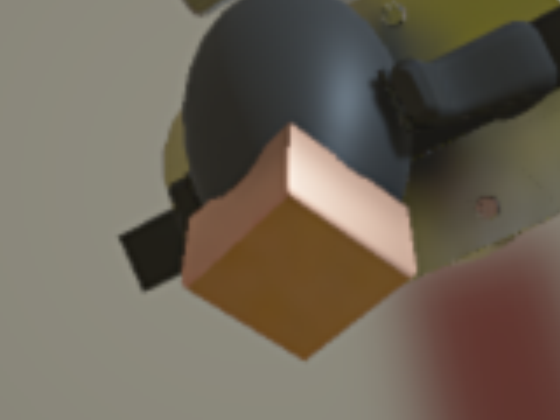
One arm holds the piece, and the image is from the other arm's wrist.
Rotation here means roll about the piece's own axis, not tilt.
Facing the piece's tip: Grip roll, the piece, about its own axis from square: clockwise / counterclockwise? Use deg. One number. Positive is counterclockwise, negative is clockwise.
16.7
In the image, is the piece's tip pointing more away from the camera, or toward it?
Toward
